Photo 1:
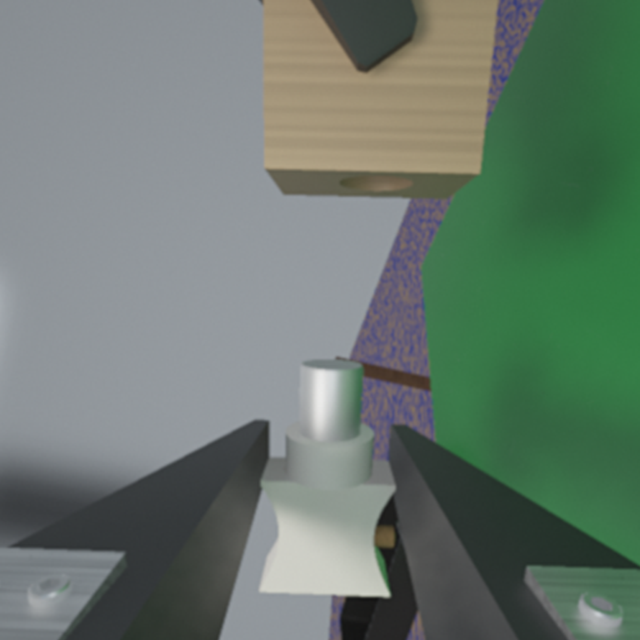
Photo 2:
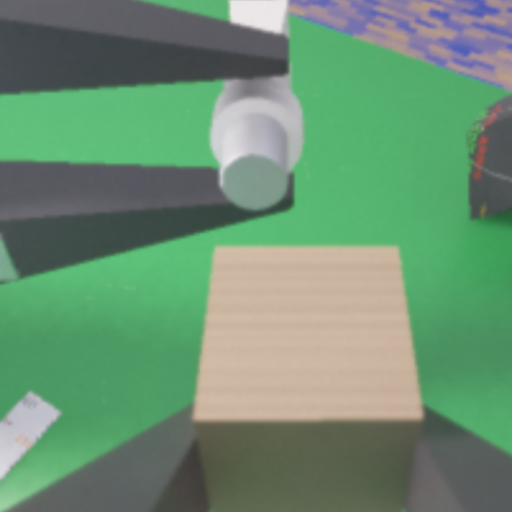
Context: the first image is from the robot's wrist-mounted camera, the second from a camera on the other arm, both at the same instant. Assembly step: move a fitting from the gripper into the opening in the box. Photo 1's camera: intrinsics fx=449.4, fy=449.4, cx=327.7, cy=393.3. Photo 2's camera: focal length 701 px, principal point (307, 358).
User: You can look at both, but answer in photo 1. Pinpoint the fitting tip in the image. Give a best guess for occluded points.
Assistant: (331, 364)
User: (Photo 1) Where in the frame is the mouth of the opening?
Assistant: (375, 183)
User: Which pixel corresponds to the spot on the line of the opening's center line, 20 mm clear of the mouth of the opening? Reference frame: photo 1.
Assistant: (372, 255)
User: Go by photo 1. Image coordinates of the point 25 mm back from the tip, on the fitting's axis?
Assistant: (329, 443)
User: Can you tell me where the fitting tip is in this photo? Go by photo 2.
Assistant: (253, 182)
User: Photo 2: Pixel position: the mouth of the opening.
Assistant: (291, 346)
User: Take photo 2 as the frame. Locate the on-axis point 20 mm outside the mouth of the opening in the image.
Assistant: (292, 289)
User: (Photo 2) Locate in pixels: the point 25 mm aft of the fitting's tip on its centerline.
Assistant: (257, 134)
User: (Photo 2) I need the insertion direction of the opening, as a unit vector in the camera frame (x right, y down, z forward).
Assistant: [0.01, 0.74, -0.67]
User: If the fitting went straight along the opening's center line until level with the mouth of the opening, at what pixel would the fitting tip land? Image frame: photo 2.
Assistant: (243, 313)
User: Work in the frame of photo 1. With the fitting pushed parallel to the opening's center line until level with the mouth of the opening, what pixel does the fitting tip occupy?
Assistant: (338, 174)
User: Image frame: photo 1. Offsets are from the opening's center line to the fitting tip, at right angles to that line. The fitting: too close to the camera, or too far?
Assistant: Too close
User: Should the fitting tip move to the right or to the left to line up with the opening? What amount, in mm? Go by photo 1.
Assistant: 10.6 mm right
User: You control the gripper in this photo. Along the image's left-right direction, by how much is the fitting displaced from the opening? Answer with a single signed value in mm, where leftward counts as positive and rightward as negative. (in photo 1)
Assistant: +10.6 mm
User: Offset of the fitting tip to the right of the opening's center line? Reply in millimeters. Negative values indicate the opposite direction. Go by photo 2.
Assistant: -11.3
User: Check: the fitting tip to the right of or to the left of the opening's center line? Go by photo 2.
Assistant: Left
